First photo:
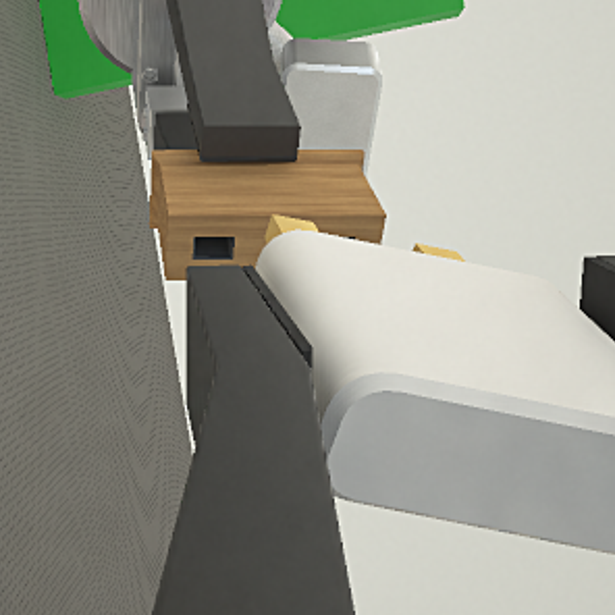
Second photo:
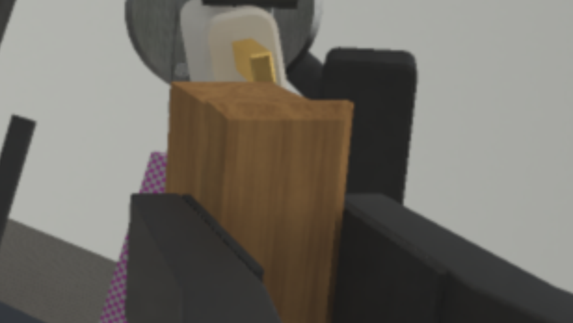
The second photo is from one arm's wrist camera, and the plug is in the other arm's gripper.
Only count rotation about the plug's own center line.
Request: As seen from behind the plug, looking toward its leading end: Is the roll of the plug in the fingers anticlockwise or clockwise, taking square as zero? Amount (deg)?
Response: Clockwise, 13.3°
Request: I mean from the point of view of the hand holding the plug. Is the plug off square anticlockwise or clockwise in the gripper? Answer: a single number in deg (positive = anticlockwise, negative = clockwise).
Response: -13.3
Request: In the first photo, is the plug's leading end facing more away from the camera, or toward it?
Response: Away
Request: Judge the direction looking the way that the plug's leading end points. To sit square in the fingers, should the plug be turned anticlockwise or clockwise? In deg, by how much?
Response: Anticlockwise, 13.3°
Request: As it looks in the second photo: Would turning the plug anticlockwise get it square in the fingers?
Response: No
